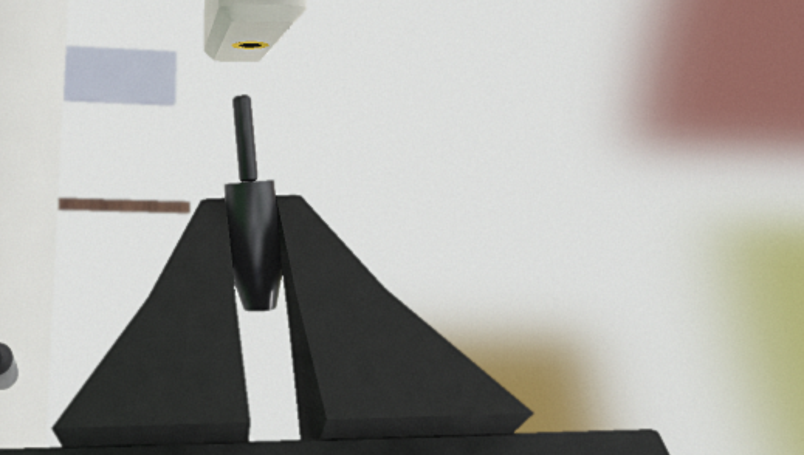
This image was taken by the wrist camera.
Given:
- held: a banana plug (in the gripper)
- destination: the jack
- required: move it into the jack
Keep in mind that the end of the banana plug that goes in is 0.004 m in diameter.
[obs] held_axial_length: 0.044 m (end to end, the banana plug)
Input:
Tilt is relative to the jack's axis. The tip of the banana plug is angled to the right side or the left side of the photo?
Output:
It is angled to the left side.
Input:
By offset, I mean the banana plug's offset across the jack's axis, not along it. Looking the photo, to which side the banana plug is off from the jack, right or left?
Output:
Left
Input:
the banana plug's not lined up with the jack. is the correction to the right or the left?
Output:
to the right
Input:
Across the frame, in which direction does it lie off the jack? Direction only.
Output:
left
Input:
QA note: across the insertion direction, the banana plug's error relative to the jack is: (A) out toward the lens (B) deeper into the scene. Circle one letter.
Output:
B
